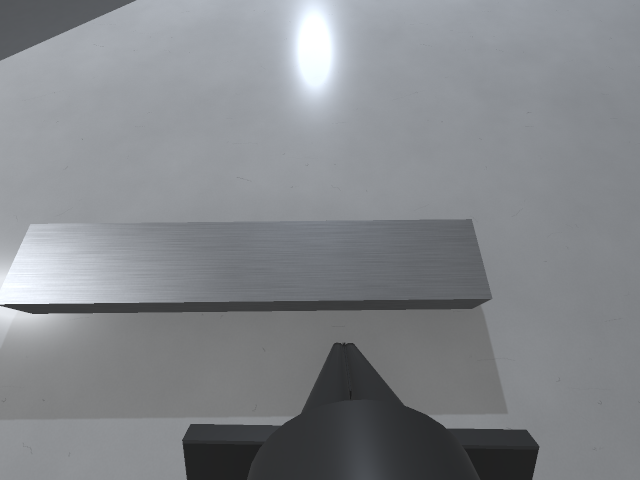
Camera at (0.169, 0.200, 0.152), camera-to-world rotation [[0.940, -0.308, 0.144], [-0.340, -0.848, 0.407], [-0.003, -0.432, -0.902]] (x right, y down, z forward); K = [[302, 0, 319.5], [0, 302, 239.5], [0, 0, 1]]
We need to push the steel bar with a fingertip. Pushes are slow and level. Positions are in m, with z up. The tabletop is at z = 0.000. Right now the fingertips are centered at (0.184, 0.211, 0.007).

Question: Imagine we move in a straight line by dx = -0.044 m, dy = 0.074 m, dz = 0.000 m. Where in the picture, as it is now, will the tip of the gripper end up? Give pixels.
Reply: (214, 238)

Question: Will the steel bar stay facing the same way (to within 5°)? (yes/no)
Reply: yes

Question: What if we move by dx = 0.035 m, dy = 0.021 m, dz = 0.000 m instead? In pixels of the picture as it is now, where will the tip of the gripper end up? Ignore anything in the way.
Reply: (393, 279)

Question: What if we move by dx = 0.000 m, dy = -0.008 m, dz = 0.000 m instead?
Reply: (350, 365)
